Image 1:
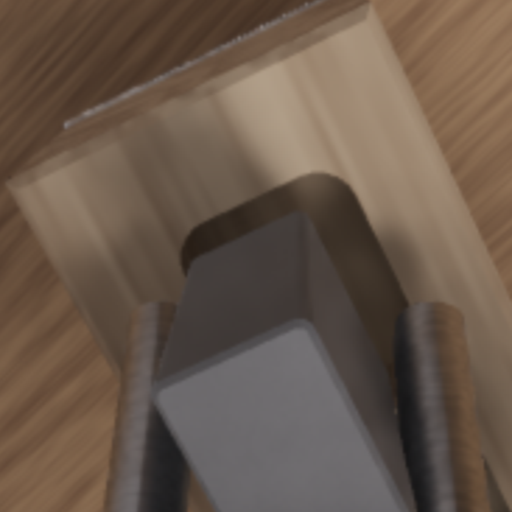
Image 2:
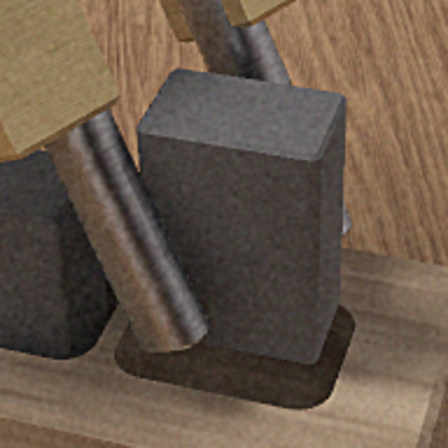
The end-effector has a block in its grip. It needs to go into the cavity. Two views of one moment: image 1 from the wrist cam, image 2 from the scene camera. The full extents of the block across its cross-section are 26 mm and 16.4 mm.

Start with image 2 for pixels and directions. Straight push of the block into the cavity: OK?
Yes. It's lined up and straight, so push it straight in.
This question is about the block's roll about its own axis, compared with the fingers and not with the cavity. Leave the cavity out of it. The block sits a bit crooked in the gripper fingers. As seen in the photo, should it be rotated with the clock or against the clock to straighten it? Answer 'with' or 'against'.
with
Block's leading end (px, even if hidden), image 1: [291, 322]
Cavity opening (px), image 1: [309, 313]
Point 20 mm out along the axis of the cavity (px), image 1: [311, 376]
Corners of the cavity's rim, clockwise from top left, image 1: [165, 240], [338, 158], [449, 385], [283, 459]
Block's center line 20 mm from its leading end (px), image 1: [290, 387]
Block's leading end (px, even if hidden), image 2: [246, 316]
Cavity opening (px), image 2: [236, 338]
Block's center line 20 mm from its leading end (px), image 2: [244, 214]
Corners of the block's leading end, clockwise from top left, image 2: [185, 271], [336, 299], [311, 365], [153, 333]
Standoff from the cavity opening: 2.9 mm
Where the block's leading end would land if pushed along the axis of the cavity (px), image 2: [246, 330]
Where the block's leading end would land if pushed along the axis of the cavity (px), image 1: [291, 314]
